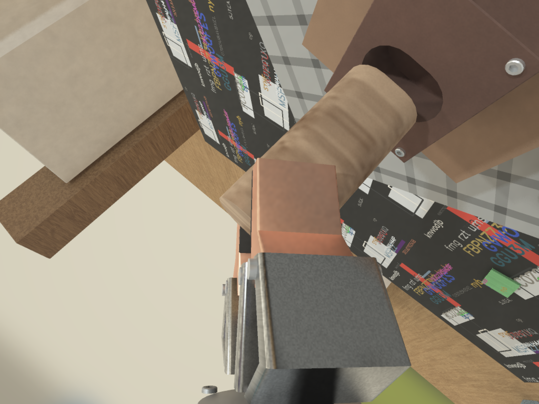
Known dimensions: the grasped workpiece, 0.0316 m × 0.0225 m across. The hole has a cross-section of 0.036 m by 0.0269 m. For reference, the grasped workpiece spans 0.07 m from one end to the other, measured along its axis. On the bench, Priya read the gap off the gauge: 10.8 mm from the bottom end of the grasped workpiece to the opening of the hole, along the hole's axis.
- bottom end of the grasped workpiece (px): [380, 99]
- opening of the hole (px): [399, 85]
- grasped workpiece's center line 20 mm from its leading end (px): [348, 133]
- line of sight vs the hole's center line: 47°
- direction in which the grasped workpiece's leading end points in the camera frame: [0.67, -0.69, 0.27]
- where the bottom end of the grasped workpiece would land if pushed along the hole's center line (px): [396, 82]
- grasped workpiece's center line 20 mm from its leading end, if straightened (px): [347, 132]

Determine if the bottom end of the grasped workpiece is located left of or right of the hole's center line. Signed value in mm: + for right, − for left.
-1.9

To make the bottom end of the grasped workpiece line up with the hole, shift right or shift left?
right

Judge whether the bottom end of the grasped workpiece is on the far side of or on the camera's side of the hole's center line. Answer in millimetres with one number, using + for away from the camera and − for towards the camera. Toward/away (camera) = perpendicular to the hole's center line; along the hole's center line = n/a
0.0

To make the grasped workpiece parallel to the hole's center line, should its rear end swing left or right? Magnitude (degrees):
0°

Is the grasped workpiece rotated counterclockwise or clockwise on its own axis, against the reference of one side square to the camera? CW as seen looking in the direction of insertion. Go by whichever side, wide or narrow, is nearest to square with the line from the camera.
counterclockwise
